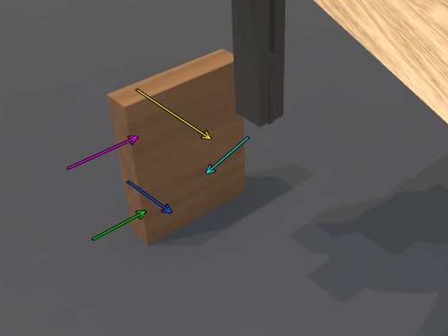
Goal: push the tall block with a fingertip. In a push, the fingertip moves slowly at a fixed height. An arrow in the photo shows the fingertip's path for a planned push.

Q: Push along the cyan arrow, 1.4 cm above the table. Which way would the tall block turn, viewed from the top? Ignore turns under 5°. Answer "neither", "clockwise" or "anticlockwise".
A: neither
